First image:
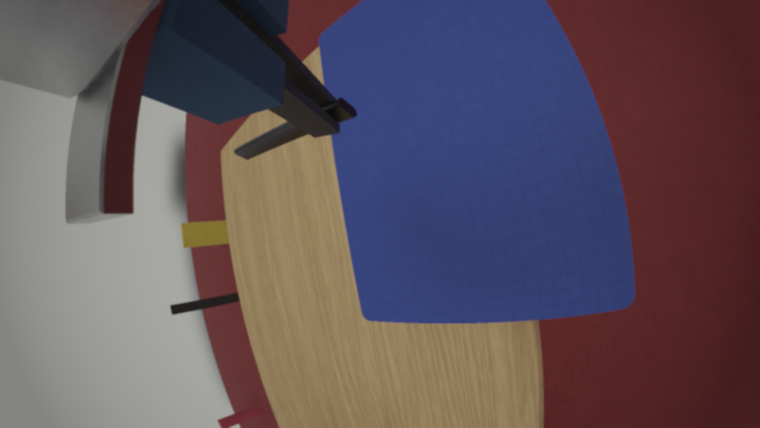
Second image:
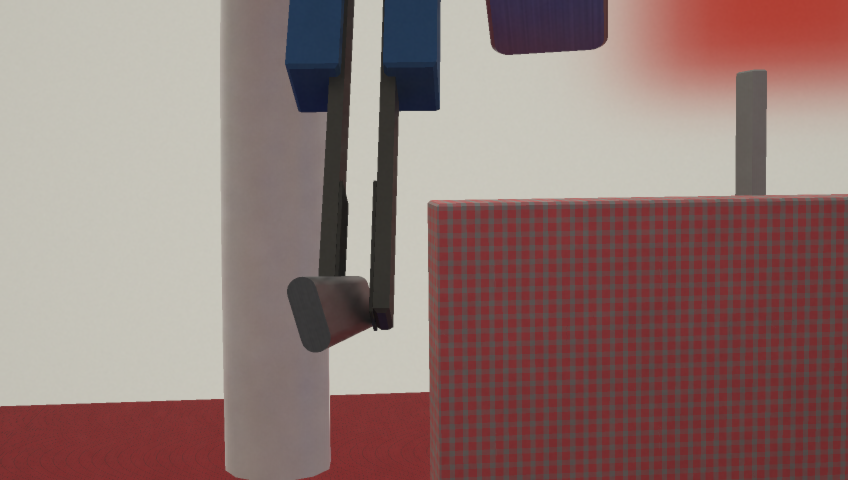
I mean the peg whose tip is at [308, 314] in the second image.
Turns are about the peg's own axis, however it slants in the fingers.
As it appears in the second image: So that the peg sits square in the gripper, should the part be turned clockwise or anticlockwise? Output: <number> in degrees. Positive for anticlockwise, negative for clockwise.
-17
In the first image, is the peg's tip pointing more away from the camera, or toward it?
away
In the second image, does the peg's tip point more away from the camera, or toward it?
toward
